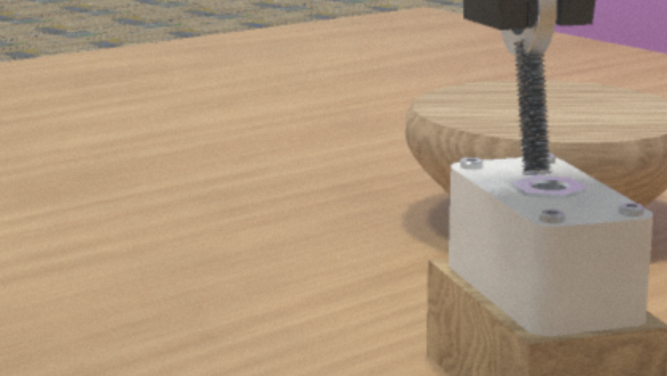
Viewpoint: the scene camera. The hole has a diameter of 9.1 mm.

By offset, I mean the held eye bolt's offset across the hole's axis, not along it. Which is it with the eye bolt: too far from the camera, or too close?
Too close to the camera, 4.2 mm.
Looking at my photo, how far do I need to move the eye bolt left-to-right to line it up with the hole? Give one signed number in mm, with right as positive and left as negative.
+3.2 mm
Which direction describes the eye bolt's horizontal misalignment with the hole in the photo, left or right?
Left
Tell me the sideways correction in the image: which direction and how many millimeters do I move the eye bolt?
Right, 3.2 mm
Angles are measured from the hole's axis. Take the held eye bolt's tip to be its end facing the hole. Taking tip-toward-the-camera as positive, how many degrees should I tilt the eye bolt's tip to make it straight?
-19 degrees
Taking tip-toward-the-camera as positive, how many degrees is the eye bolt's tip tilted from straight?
19 degrees
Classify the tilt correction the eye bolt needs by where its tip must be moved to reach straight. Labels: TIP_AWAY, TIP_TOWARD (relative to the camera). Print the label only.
TIP_AWAY
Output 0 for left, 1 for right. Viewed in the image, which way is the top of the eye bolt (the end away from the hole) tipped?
0
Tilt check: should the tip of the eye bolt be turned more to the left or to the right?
left
